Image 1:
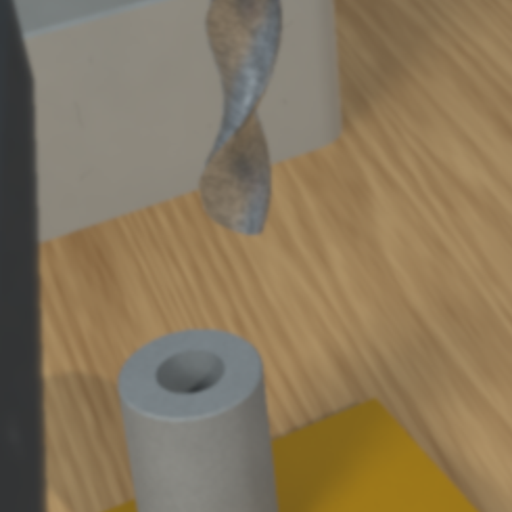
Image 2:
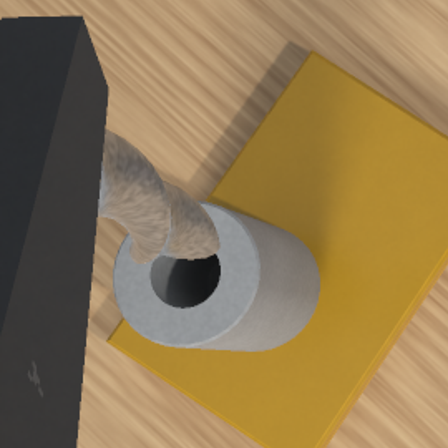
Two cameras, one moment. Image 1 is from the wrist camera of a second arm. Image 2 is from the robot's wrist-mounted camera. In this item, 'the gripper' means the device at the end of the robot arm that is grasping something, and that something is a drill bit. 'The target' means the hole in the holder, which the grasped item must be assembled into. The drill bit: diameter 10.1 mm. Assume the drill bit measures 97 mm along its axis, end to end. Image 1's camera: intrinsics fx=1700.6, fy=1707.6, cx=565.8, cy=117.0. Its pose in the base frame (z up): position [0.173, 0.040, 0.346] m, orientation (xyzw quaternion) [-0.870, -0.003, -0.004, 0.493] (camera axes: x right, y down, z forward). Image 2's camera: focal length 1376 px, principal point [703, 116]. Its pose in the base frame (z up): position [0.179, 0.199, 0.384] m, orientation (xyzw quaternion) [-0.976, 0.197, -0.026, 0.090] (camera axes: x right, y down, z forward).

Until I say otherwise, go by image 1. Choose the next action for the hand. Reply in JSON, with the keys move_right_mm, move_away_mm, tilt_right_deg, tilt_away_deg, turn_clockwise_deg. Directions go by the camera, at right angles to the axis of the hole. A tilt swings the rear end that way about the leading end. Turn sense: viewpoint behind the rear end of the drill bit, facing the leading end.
{"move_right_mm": -8.7, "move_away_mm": 4.1, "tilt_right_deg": -8, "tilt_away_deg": 0, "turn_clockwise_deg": 0}
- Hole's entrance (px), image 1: [190, 371]
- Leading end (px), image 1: [233, 220]
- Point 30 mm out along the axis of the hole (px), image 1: [168, 205]
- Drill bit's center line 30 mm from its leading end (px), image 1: [243, 30]
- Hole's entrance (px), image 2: [185, 273]
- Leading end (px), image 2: [180, 240]
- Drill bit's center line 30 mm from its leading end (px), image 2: [110, 190]
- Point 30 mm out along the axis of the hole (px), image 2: [100, 255]
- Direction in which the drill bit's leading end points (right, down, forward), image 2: [-0.12, 0.26, 0.96]
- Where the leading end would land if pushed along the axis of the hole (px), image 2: [250, 259]
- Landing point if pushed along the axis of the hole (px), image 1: [251, 380]
